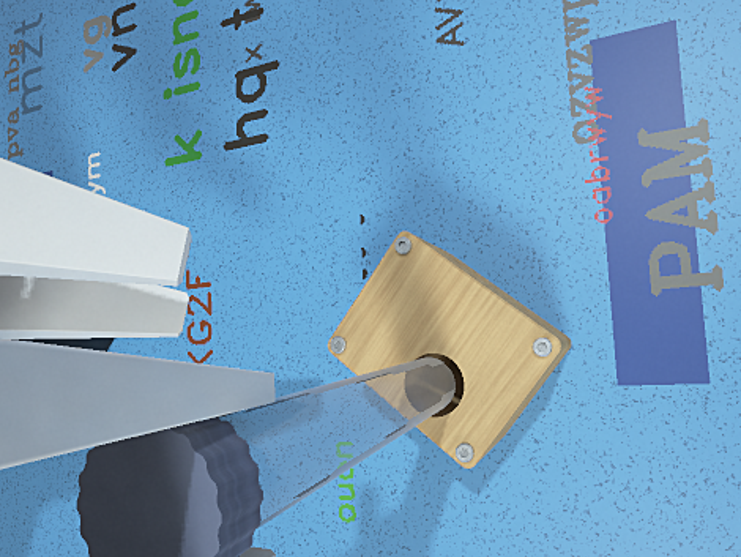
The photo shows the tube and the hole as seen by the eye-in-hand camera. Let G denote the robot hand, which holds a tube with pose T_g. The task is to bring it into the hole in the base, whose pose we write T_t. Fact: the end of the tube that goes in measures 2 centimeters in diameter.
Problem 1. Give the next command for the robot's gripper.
Tilt the tube's tail end 3° toward the top of the picture, pivoting on its tip. Then slide it straight in.
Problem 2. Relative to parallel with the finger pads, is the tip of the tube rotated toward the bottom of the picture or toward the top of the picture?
up
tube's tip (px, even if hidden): (430, 384)
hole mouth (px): (433, 385)
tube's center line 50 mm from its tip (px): (373, 409)
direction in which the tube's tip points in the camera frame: [0.30, 0.01, 0.95]
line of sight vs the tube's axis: 20°
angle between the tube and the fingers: 3°
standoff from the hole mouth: 2.7 mm
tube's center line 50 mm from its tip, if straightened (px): (368, 401)
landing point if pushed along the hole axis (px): (432, 383)
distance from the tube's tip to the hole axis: 0.7 mm
